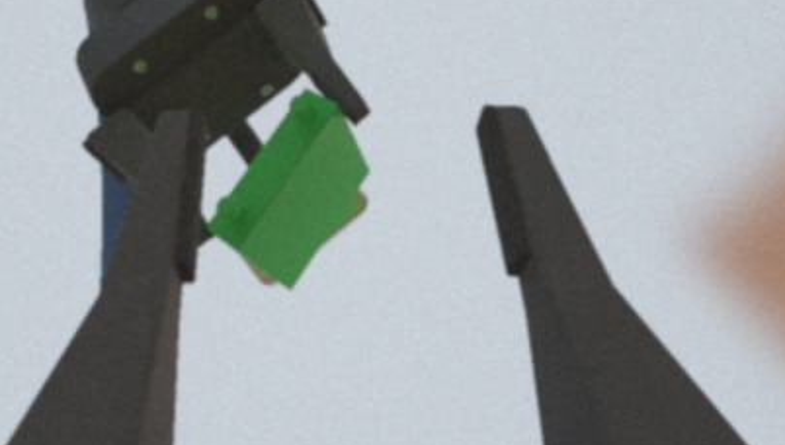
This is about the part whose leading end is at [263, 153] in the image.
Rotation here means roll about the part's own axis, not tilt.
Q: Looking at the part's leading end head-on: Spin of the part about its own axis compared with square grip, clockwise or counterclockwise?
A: Counterclockwise

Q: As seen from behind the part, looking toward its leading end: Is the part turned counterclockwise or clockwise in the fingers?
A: Clockwise
